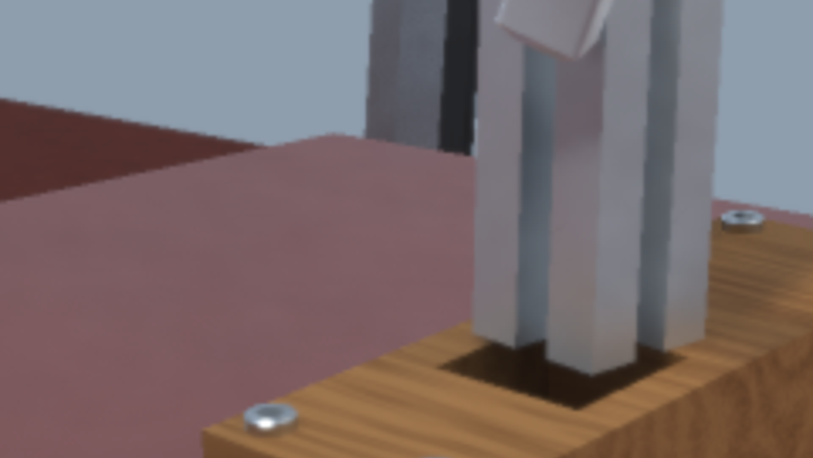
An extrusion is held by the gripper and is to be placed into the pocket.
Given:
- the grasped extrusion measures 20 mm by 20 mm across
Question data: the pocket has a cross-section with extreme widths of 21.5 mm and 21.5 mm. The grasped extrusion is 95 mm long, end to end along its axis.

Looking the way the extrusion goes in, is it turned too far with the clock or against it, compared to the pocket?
With it

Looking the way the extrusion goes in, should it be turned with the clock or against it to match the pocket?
Against it

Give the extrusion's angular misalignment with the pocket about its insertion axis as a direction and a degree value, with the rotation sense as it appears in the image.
clockwise 5 deg

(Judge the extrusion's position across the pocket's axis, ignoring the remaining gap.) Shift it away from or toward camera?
Toward

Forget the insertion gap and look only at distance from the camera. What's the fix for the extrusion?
Move it toward the camera.

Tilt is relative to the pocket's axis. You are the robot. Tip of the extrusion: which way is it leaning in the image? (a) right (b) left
b

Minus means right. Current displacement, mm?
-3.1 mm

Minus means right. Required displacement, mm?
3.1 mm
